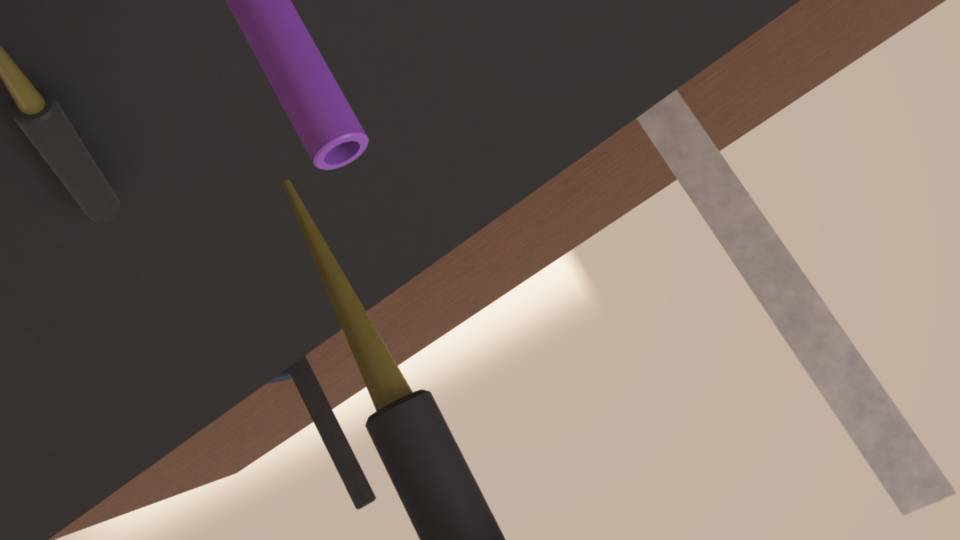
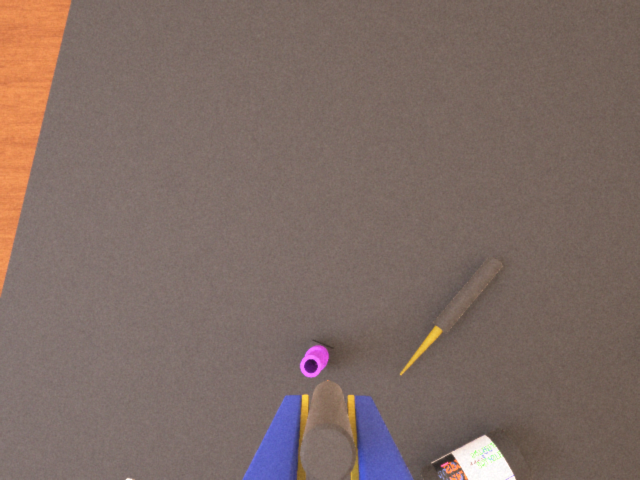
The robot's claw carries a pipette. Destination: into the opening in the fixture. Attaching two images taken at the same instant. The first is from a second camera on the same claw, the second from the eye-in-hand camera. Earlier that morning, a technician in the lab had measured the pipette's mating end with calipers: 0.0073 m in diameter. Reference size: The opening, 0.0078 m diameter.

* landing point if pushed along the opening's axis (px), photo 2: (328, 381)
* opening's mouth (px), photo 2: (310, 366)
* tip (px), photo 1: (286, 181)
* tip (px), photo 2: (328, 381)

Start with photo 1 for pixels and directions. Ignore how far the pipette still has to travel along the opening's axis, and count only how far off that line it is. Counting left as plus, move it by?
-12.3 mm

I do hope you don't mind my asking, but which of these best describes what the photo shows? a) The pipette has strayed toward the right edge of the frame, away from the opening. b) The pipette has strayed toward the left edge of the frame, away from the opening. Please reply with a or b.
b

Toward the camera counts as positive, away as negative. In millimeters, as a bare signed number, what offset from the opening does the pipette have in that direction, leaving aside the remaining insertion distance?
1.8

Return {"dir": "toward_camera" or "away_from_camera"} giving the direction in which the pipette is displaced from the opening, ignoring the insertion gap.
{"dir": "toward_camera"}

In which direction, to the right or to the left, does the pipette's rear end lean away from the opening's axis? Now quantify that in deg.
left, 1.3°

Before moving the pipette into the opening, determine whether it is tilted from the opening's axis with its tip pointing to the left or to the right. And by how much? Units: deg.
right, 1.3°

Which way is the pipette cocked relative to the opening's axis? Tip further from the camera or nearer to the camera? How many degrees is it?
nearer, 0.8°
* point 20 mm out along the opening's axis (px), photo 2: (308, 369)
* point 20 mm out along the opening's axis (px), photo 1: (388, 237)
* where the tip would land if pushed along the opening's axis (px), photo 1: (283, 177)
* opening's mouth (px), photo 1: (342, 153)
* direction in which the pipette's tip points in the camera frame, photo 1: [-0.47, -0.86, 0.21]
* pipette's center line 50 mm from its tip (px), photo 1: (400, 414)
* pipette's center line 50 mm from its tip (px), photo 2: (328, 397)

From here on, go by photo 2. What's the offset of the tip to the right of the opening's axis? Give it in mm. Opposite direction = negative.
9.6

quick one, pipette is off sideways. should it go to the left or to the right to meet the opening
to the left
